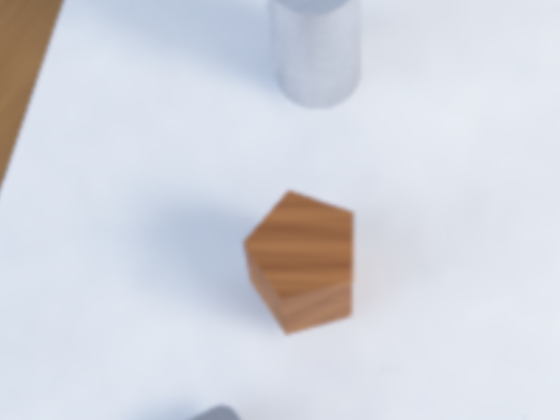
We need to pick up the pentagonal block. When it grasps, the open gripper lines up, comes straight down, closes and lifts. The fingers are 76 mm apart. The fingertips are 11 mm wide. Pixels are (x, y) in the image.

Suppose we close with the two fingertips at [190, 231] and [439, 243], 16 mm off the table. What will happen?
It's held firmly, and lifts cleanly.
